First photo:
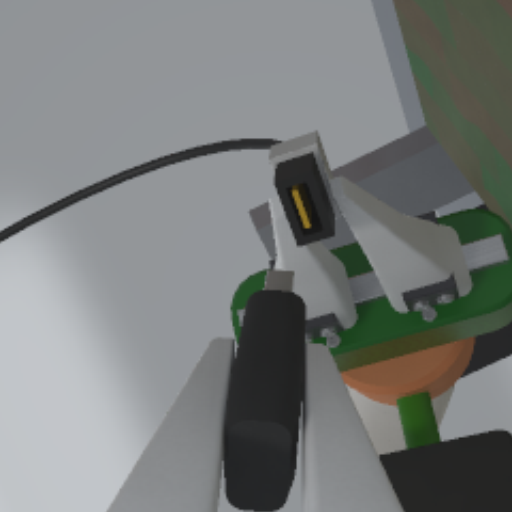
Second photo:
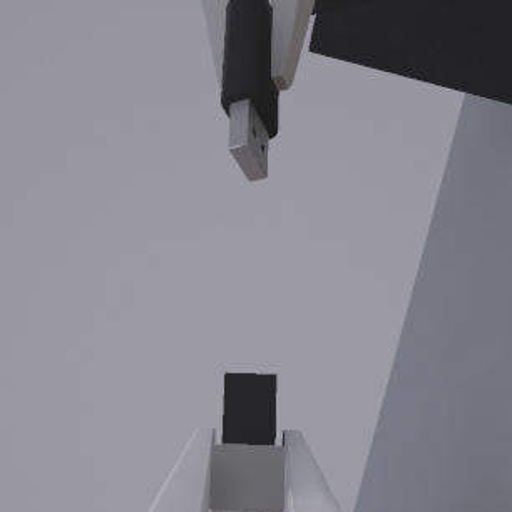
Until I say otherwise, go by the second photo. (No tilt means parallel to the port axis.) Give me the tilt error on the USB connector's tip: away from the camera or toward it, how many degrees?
Toward the camera, 2°
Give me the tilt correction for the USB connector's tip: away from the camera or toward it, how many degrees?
Away from the camera, 2°
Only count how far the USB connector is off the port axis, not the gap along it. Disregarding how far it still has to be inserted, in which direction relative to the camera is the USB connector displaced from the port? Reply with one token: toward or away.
away
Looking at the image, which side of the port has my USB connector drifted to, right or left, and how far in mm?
Left, 1.9 mm
